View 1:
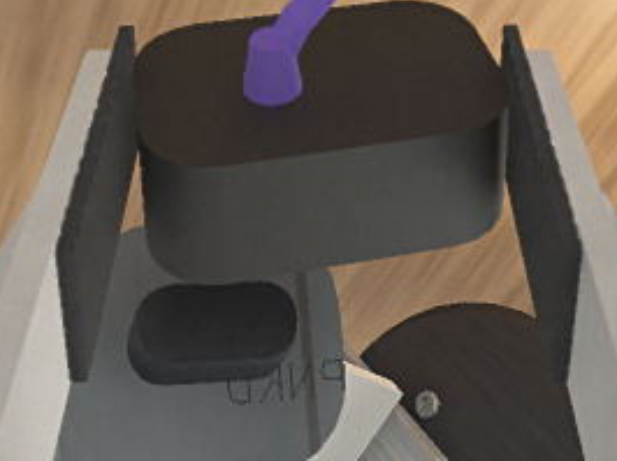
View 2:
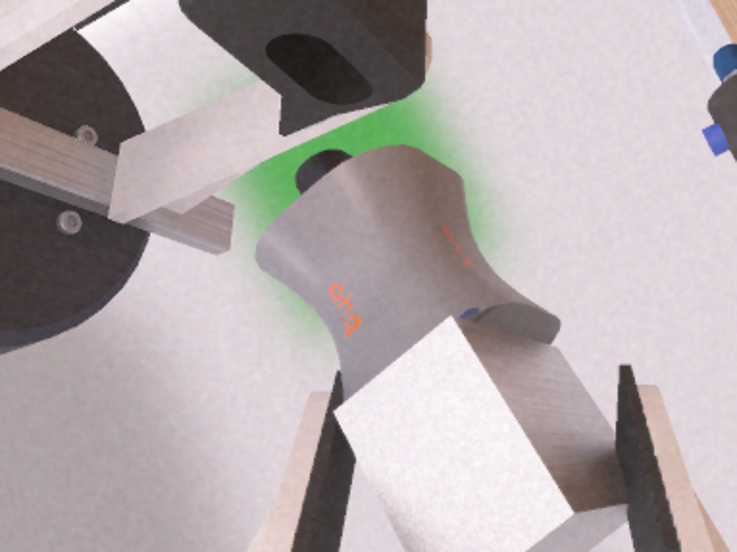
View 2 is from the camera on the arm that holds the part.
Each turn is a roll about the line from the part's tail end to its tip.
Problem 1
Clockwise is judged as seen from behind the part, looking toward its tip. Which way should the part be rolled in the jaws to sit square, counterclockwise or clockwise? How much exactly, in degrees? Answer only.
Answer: 28 degrees clockwise
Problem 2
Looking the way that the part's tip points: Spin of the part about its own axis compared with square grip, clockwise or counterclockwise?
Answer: counterclockwise
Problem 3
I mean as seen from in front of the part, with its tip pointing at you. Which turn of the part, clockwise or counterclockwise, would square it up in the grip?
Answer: counterclockwise
